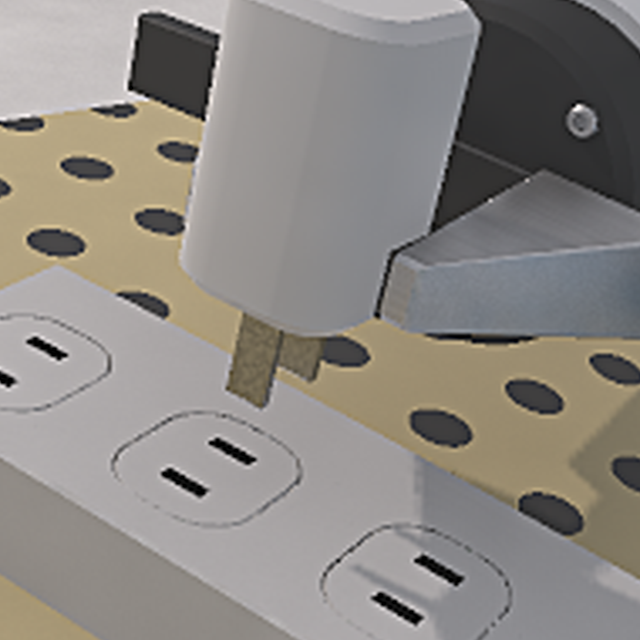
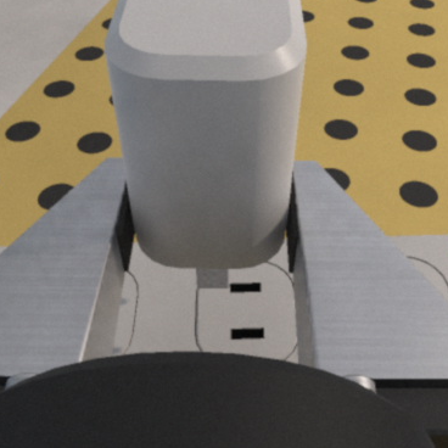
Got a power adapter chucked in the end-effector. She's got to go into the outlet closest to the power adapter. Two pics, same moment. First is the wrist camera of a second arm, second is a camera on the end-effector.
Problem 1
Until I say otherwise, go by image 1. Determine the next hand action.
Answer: Tilt the power adapter's back end 3 degrees toward the camera, pivoting on its tip. Move the power adapter 6 mm left and 3 mm away from the camera. Then slide it straight in.
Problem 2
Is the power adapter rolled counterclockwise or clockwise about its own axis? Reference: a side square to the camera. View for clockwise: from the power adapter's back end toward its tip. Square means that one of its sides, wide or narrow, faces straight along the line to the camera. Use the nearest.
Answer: clockwise
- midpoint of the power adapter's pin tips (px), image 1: (271, 386)
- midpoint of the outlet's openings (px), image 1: (209, 466)
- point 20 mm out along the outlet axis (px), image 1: (234, 354)
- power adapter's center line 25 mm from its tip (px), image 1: (308, 229)
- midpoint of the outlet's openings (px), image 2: (246, 309)
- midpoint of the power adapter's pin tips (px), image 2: (213, 261)
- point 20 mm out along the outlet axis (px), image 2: (246, 254)
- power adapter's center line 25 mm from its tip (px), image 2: (212, 178)
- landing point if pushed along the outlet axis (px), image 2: (216, 310)
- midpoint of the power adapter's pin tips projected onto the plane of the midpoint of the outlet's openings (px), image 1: (246, 487)
